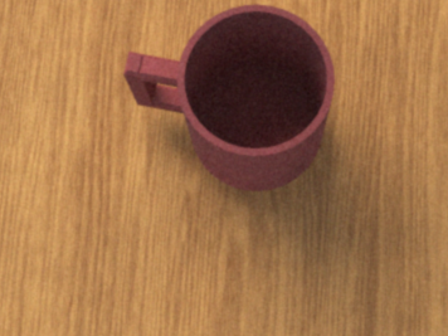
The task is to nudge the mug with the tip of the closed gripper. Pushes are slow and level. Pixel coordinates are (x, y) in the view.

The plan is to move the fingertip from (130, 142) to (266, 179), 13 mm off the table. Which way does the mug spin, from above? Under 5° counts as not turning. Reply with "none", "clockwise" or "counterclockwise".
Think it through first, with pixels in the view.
In the view, it goes mostly right.
The center of mass is at (244, 105). Projected to the push's height, it's at (245, 117).
The push's line passes below the center of mass.
Pushing right, below the center of mass, turns it counterclockwise.
Answer: counterclockwise
